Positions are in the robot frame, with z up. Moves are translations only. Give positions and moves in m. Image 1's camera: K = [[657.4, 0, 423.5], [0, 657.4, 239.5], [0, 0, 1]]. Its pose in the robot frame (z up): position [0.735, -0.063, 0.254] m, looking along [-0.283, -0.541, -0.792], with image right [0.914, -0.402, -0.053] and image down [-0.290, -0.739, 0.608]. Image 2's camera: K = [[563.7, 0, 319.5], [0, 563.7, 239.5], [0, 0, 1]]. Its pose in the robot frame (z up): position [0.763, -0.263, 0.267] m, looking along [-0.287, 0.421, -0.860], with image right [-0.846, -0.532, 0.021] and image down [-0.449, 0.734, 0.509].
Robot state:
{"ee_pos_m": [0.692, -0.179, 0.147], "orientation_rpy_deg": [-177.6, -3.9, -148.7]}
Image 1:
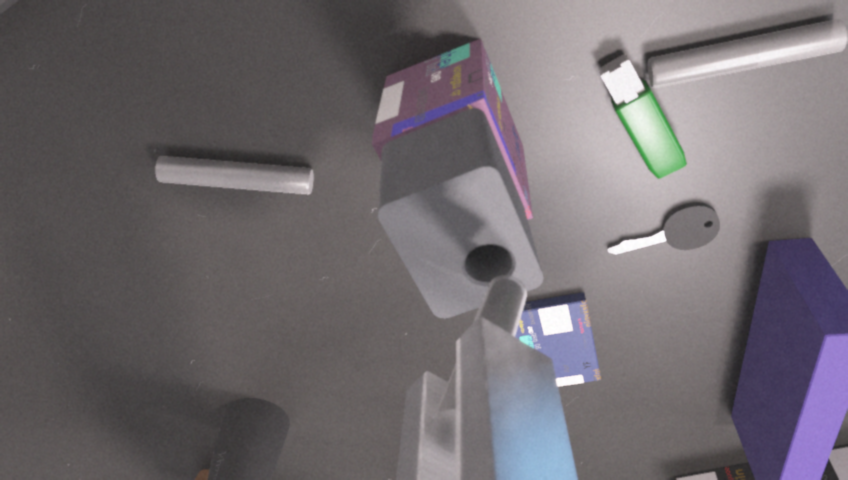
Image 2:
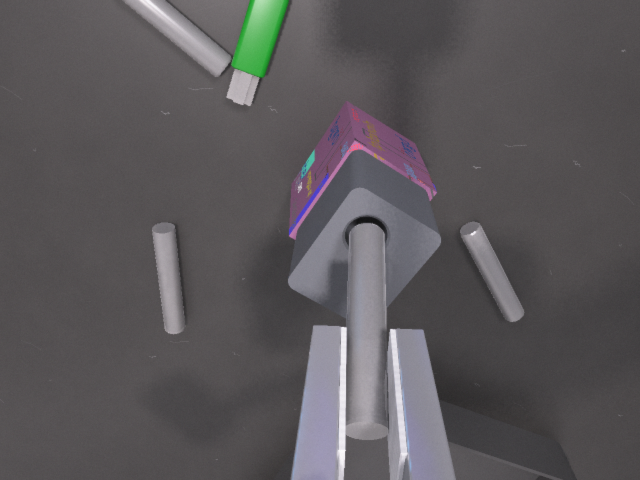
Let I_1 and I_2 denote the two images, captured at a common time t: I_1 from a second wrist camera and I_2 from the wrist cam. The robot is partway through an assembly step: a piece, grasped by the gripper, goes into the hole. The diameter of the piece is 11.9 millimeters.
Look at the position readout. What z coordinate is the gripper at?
0.147 m

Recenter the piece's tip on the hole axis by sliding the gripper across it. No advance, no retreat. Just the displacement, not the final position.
[-0.003, 0.005, 0.000]

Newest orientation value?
[-177.6, -3.9, -148.7]
